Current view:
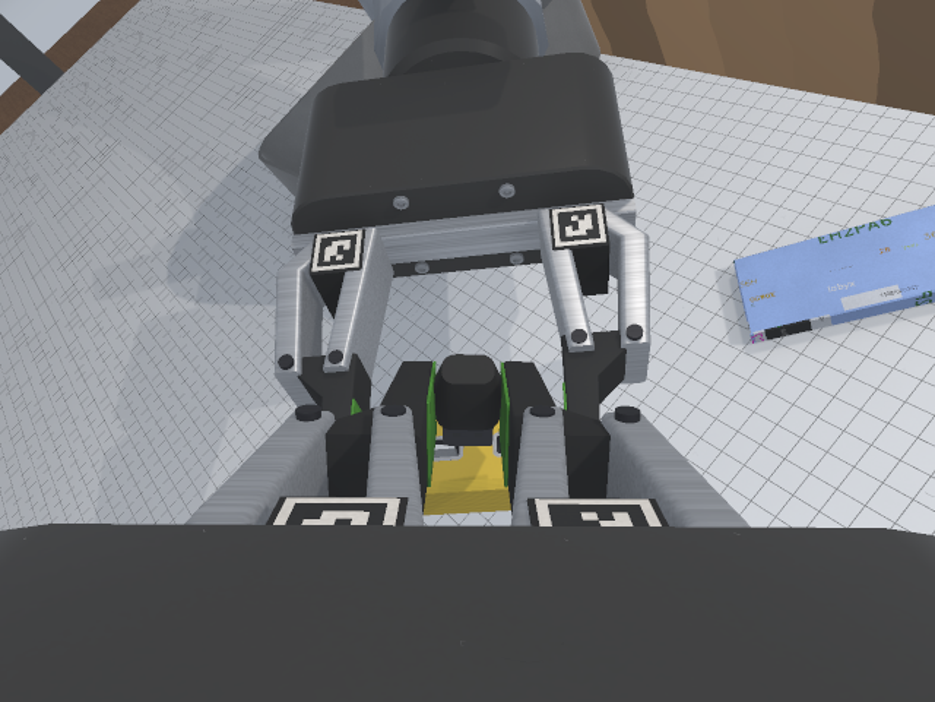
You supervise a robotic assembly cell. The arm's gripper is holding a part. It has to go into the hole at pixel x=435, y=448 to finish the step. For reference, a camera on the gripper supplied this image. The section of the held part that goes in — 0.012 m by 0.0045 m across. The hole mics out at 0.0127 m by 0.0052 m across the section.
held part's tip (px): (467, 438)
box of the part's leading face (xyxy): [443, 430, 492, 446]
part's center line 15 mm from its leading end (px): (468, 405)
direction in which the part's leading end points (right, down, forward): [0.00, 0.59, 0.81]

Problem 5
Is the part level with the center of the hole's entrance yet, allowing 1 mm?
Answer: no
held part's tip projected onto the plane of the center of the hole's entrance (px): (474, 459)

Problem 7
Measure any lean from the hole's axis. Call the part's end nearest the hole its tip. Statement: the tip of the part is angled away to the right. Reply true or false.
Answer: false

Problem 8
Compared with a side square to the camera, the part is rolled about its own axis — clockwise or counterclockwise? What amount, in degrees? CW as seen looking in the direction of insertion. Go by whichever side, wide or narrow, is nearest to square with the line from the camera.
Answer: 0 deg

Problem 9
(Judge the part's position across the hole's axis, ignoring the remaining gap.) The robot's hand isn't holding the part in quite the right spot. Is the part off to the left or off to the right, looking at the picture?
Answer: It's off to the right.

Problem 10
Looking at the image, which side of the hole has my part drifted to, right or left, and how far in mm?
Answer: Right, 8.6 mm

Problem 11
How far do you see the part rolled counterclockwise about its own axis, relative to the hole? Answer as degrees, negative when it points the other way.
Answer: 0

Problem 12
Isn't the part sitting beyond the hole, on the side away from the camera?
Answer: No
